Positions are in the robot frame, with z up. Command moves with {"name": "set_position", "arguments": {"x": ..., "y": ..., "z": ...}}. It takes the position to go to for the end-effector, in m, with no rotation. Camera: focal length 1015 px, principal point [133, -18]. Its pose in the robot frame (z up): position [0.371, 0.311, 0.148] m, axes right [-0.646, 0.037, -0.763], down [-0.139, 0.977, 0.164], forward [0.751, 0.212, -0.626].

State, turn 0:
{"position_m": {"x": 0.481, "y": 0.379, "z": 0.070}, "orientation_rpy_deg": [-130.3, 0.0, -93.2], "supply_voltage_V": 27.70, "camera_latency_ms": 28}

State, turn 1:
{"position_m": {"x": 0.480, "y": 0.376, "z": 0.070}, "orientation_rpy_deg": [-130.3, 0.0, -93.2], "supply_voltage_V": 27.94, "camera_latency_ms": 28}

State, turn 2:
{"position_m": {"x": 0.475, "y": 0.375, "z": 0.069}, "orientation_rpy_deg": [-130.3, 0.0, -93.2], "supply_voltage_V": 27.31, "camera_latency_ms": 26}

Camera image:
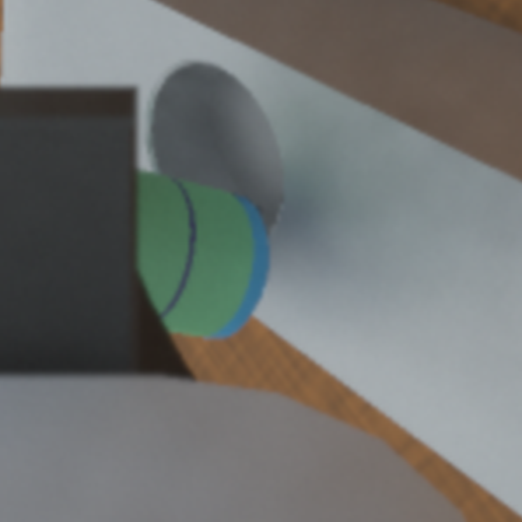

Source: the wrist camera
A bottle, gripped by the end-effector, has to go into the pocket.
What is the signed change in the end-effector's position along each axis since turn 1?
{"x": -0.005, "y": -0.001, "z": -0.001}
